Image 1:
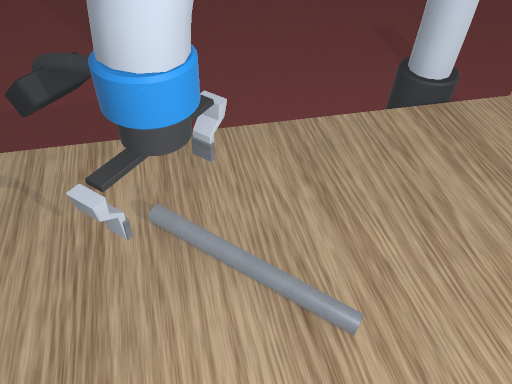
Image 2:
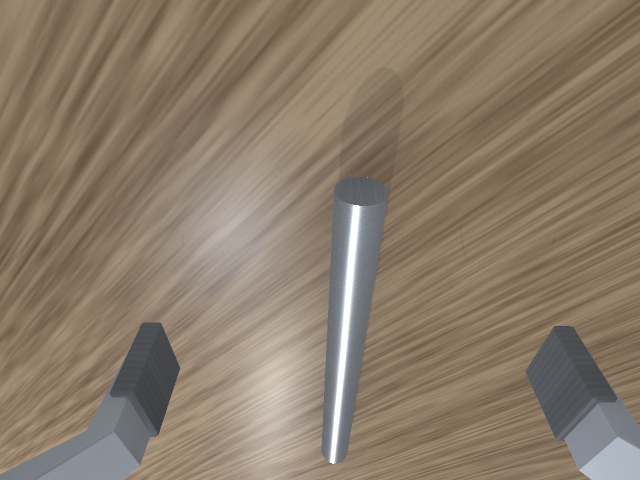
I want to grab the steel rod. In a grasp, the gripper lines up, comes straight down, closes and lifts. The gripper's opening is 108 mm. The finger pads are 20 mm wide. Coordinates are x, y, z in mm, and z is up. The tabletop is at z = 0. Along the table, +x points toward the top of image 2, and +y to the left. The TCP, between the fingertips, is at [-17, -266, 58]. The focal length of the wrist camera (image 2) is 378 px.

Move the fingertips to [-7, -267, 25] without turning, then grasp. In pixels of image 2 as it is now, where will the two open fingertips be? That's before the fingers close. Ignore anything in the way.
[200, 248] and [511, 251]

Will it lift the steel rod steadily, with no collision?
No

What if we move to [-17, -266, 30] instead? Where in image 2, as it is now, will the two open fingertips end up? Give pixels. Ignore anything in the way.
[196, 279] and [503, 282]

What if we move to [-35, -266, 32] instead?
[205, 317] and [490, 319]

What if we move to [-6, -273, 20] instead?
[219, 238] and [523, 241]
